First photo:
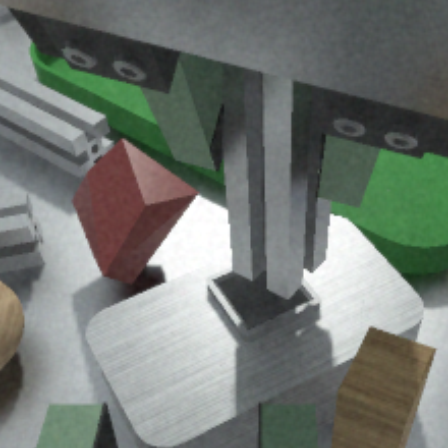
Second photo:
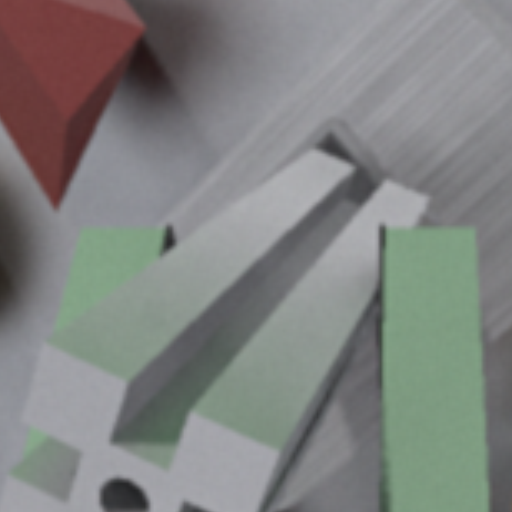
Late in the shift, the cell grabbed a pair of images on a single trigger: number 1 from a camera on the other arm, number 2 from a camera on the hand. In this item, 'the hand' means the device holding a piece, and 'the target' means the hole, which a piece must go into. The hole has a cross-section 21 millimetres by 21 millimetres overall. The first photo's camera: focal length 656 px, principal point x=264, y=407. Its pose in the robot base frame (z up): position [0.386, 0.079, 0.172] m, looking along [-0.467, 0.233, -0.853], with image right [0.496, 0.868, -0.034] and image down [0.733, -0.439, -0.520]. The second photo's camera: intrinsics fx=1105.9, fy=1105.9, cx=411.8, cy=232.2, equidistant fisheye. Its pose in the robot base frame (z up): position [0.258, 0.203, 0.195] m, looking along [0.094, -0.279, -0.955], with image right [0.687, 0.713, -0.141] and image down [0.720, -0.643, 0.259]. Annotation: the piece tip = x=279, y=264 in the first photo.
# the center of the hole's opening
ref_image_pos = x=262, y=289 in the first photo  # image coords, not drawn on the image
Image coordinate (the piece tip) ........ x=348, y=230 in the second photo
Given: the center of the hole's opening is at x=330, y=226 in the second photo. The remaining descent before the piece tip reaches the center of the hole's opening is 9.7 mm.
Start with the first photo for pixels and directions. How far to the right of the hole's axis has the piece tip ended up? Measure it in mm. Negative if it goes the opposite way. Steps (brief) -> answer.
Tip at x=279, y=264, hole at x=262, y=289
Gap along the axis ≈ 9.7 mm
Pushed straight in, it lands at x=280, y=286
Its miss has a component of 17.7 px to the right
Scale that way ≈ 3.24 px/mm
Offset = 17.7 / 3.24 = 5.5 mm
Answer: 5.5
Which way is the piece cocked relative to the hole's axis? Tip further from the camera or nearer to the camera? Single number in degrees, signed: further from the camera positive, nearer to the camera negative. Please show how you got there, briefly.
Tip at x=279, y=264
50 mm back along its center line: x=280, y=107
If it were straight, that would be at x=276, y=111
The difference has a component of 4.1 px further from the camera
At about 2.67 px/mm, that's 4.1 / 2.67 = 1.5 mm
Its tail end leans asin(1.5 / 50) = 2° that way, so its tip points nearer to the camera
Answer: -2
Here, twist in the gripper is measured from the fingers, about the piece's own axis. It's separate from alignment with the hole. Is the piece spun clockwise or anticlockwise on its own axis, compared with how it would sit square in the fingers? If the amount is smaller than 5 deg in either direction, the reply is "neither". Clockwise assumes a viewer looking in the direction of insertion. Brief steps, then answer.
Across its tip, its midline runs from x=252, y=250 to x=307, y=278
Square in the fingers, that would run from x=246, y=259 to x=312, y=270
So it's rolled about 22° clockwise
Answer: clockwise
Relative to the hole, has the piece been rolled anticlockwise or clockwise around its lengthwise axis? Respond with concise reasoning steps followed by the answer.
Across its tip, its midline runs from x=252, y=250 to x=307, y=278
Matched to the hole, that would run from x=262, y=244 to x=297, y=286
So it's rolled about 24° anticlockwise
Answer: anticlockwise
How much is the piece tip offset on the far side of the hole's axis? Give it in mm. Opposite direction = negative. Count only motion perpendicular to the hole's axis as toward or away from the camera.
0.8
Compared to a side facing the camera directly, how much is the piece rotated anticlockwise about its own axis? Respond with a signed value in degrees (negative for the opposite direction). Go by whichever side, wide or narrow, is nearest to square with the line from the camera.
-35
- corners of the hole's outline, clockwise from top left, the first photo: x=216, y=281, x=274, y=255, x=309, y=298, x=249, y=326
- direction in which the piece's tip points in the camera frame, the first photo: [0.02, 0.55, 0.84]
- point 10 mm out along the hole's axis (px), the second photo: x=317, y=242
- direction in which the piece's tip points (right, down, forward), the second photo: [0.13, -0.23, 0.97]
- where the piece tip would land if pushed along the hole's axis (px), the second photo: x=359, y=215
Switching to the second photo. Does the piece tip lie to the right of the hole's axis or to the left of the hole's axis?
right
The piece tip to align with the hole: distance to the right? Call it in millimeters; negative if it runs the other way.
-5.0
